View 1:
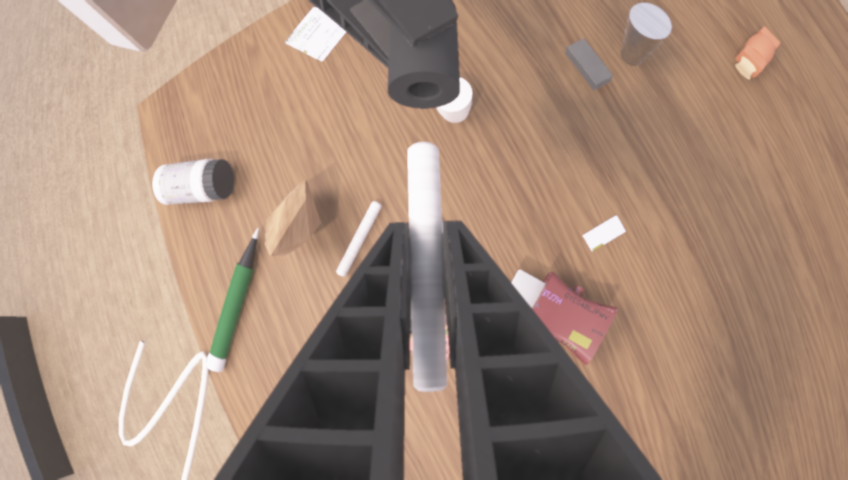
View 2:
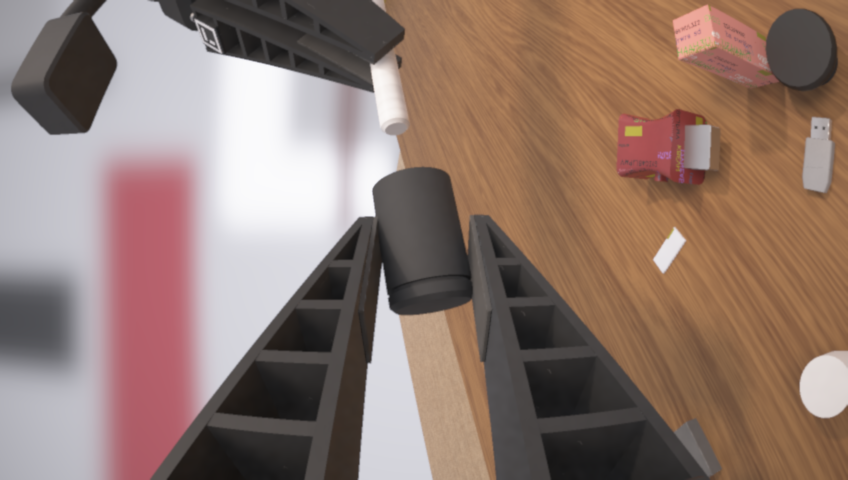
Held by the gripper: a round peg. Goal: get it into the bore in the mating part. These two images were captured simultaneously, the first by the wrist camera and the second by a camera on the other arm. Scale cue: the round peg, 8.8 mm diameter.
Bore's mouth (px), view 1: [424, 91]
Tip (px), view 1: [423, 146]
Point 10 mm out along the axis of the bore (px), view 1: [424, 119]
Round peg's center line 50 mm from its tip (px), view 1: [428, 324]
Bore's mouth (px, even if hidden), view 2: [411, 186]
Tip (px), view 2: [395, 129]
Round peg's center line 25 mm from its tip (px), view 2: [384, 69]
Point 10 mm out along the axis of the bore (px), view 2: [405, 156]
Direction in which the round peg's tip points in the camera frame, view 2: [0.18, 0.92, -0.34]
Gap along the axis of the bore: 1.96 cm
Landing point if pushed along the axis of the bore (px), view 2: [406, 186]
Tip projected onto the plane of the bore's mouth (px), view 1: [423, 88]
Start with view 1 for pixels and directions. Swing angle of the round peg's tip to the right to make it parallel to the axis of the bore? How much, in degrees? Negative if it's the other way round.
1
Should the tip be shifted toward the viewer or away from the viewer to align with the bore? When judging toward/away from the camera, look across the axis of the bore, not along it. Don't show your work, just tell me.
Away
